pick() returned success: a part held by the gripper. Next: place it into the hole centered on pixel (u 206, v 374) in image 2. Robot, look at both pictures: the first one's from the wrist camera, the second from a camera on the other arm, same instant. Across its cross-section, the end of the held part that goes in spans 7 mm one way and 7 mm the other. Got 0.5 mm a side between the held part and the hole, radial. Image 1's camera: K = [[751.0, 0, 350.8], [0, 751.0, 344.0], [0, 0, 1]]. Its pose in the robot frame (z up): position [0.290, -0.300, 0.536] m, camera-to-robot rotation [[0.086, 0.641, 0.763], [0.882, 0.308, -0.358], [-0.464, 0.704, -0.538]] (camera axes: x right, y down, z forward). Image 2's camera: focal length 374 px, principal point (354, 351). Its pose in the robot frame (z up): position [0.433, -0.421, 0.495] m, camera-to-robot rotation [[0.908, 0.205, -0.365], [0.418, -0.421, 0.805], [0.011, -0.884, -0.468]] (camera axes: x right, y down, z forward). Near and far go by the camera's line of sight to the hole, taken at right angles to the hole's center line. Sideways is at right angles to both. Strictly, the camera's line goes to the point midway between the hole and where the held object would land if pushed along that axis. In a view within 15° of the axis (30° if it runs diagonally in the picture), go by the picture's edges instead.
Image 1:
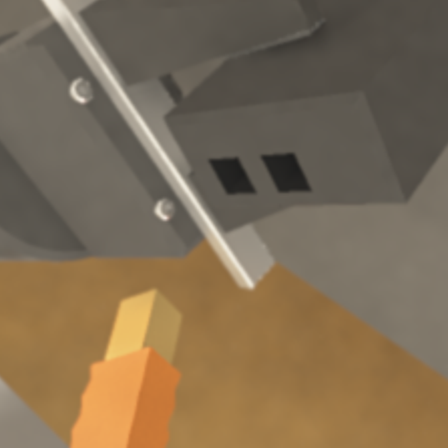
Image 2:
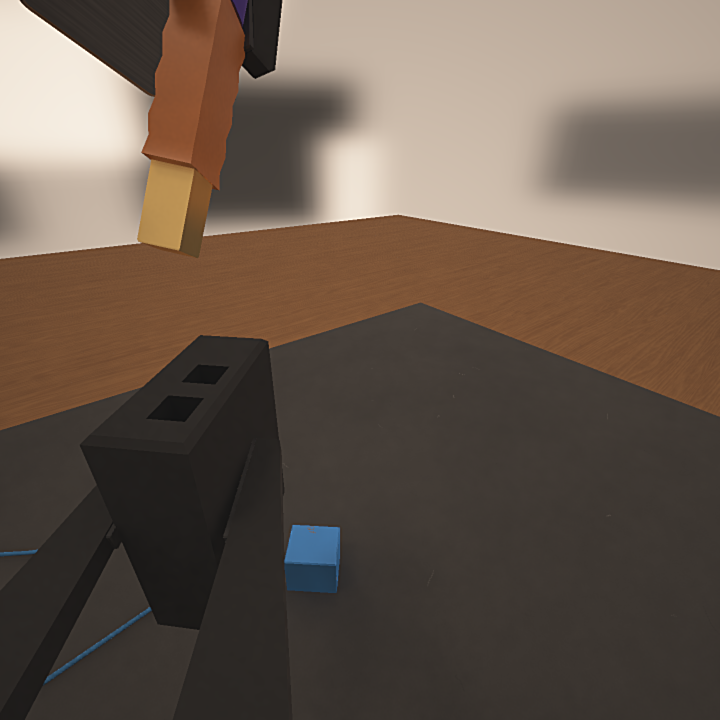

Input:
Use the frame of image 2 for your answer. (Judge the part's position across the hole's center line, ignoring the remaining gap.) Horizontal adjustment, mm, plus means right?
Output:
2 mm
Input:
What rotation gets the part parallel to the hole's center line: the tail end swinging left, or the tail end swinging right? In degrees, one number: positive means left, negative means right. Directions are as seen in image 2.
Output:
21
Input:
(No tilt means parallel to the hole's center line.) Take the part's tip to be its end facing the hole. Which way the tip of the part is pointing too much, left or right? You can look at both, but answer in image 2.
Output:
It points too much to the left.
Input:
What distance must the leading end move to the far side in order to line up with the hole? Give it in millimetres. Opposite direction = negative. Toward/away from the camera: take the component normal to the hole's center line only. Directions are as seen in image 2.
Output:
11
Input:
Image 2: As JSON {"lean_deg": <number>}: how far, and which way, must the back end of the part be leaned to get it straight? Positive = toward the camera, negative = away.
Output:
{"lean_deg": 17}
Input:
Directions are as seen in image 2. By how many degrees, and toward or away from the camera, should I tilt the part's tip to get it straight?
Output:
17 degrees, away from the camera.
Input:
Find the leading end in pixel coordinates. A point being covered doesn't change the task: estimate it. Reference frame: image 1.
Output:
(152, 307)
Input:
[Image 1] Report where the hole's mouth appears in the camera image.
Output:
(286, 173)
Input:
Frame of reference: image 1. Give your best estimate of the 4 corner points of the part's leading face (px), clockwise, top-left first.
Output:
(121, 300), (156, 288), (182, 313), (148, 325)
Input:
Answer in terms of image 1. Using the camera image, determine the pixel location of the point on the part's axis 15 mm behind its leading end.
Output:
(134, 380)
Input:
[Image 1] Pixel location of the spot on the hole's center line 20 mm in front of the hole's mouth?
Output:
(223, 244)
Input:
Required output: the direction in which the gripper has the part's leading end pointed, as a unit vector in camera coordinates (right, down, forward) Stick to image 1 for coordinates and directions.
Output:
[0.02, -0.78, 0.62]
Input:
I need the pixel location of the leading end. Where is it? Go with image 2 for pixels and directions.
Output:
(169, 250)
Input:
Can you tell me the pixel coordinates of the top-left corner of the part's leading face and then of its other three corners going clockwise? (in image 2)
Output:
(136, 241), (179, 250), (198, 258), (160, 250)
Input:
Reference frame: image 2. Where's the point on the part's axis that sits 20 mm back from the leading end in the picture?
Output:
(191, 130)
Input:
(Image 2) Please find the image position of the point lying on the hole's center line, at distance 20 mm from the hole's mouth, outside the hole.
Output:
(189, 292)
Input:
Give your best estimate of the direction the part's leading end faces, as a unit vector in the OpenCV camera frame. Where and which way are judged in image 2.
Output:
[-0.22, 0.97, 0.07]
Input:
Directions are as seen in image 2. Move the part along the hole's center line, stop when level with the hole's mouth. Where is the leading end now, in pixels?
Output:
(202, 401)
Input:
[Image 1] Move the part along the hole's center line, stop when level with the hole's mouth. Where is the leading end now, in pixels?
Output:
(252, 194)
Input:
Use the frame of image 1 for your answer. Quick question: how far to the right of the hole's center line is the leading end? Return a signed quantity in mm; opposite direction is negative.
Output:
-2
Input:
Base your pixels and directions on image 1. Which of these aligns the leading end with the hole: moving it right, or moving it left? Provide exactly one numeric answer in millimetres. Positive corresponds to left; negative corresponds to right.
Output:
-2
